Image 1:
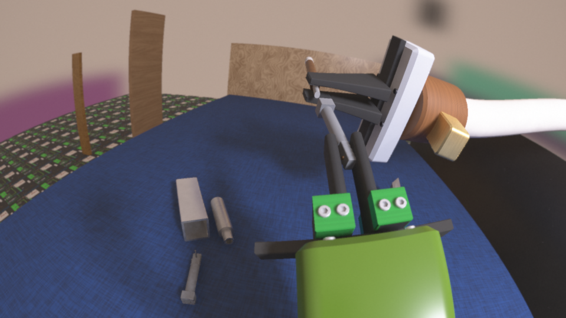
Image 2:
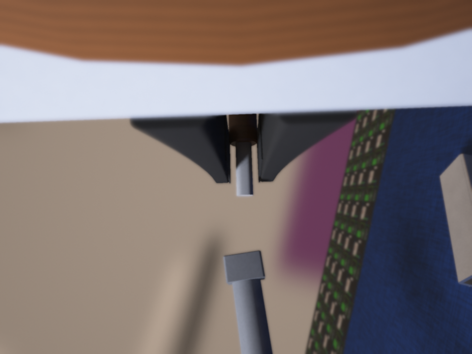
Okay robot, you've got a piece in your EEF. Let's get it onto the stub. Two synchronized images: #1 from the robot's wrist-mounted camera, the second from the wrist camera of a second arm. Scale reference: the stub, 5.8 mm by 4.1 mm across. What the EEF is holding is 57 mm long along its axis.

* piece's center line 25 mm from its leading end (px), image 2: x=255, y=340
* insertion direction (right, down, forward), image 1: [0.03, -0.64, 0.77]
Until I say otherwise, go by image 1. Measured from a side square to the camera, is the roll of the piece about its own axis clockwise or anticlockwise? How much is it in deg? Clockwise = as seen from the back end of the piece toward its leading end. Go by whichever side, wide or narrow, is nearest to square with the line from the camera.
clockwise, 35°
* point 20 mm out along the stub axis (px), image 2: x=246, y=255
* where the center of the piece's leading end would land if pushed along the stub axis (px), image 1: x=320, y=93
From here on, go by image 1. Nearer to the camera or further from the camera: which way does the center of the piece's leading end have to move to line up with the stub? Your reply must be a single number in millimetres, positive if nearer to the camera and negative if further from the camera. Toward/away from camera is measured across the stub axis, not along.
-0.2
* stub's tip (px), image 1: x=317, y=94
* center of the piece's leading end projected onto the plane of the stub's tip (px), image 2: x=240, y=194
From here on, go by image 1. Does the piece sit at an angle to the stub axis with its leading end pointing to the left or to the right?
left
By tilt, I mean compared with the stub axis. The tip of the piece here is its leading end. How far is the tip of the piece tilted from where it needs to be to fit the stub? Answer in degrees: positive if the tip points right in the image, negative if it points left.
-7°
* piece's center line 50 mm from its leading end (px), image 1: x=346, y=155
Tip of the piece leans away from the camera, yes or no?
No
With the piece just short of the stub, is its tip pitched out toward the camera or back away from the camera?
Out toward the camera
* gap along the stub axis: 19.9 mm
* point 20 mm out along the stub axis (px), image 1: x=319, y=106
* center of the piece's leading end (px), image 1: x=323, y=104
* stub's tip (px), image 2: x=245, y=195
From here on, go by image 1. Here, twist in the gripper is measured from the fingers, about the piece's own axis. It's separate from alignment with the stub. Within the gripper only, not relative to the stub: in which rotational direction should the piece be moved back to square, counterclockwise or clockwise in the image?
Counterclockwise
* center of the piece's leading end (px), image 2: x=242, y=255
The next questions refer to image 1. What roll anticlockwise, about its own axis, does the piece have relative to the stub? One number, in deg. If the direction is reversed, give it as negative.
1
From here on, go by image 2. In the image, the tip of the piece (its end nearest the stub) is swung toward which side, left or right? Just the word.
left
